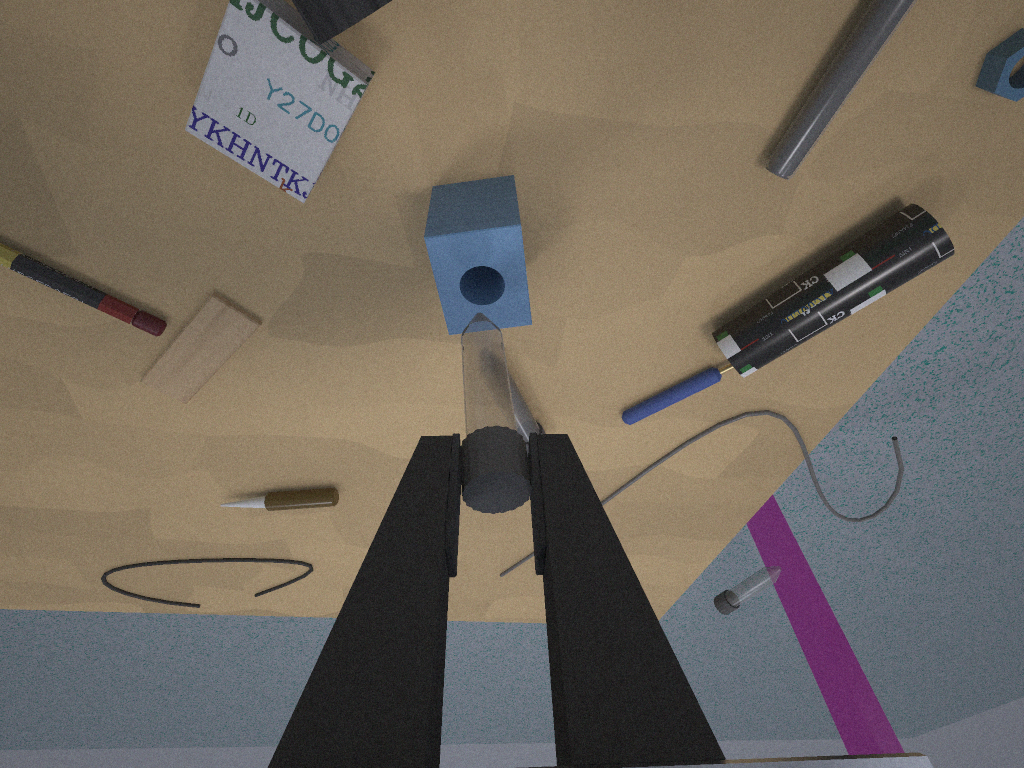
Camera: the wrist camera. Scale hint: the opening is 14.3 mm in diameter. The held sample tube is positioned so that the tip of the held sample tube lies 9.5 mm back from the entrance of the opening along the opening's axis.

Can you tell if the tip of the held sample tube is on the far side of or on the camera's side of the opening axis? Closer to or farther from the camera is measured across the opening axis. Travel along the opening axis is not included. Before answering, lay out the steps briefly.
Leading end at (479, 316), opening at (482, 286)
Gap along the axis ≈ 9.5 mm
Pushed straight in, it lands at (479, 299)
Its miss has a component of 13.3 px away from the camera
Scale that way ≈ 2.69 px/mm
Offset = 13.3 / 2.69 = 4.9 mm
Answer: far side
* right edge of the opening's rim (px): (504, 286)
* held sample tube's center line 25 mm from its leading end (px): (485, 369)
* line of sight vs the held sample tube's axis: 35 degrees
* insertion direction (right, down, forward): [-0.05, -0.68, 0.73]
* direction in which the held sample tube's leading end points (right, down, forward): [-0.11, -0.67, 0.73]
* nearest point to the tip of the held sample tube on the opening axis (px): (482, 303)
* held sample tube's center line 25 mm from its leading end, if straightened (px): (479, 370)
